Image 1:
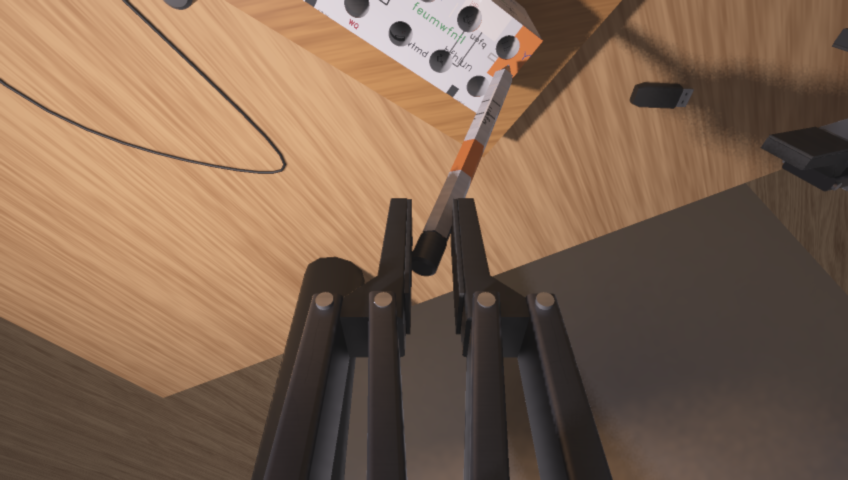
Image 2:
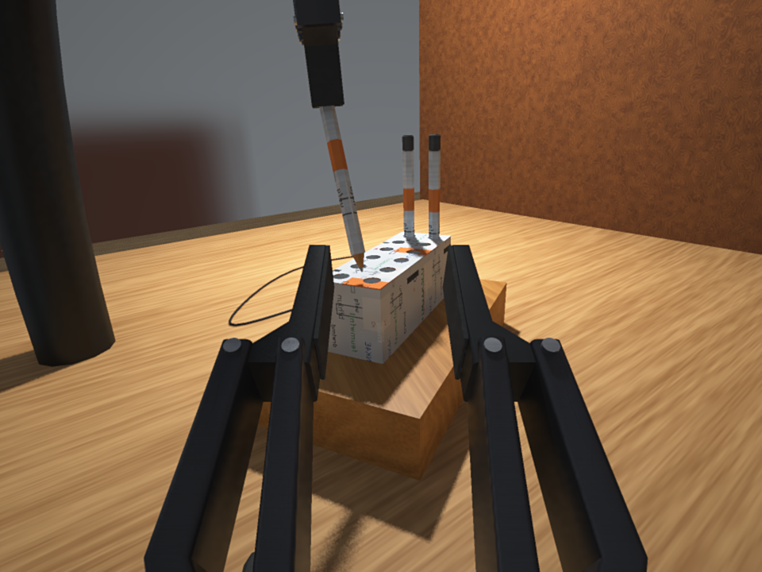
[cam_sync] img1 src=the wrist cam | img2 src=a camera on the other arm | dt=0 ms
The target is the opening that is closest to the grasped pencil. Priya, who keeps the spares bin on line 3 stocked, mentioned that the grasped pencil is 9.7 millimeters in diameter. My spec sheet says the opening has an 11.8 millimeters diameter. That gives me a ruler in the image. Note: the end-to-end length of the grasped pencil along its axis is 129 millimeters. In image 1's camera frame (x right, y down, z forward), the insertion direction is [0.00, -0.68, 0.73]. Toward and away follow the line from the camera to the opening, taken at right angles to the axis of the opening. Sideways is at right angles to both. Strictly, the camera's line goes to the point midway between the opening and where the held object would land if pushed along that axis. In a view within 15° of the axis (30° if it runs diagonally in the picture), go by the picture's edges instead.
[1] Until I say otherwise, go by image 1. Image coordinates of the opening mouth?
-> (507, 47)
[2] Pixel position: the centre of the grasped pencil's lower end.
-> (508, 65)
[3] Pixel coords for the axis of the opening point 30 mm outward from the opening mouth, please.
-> (517, 72)
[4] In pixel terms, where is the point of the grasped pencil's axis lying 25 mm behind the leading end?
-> (496, 92)
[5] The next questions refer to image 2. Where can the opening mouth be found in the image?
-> (372, 280)
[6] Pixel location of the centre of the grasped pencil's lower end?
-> (362, 272)
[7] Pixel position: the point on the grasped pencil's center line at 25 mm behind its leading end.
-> (354, 234)
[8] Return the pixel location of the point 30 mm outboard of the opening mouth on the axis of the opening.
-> (370, 235)
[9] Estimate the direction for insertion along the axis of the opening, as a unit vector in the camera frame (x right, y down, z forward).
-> [0.04, 0.94, 0.35]
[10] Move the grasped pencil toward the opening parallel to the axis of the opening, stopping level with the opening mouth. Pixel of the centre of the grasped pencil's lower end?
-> (362, 281)
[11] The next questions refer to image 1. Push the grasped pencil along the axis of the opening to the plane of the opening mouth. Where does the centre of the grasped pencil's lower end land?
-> (506, 60)
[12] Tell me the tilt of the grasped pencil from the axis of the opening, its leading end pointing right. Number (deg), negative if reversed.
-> 21
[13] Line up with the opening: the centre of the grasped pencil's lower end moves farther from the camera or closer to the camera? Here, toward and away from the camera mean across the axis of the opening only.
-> closer
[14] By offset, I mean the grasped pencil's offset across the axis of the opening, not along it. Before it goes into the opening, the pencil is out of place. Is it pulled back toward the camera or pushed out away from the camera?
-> Pushed out
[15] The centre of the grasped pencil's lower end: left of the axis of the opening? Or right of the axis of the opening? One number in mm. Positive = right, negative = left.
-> -2.5
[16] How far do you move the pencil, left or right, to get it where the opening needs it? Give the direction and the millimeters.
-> 2.5 mm right
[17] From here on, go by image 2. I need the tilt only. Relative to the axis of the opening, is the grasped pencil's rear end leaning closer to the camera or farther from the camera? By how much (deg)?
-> 19 deg farther
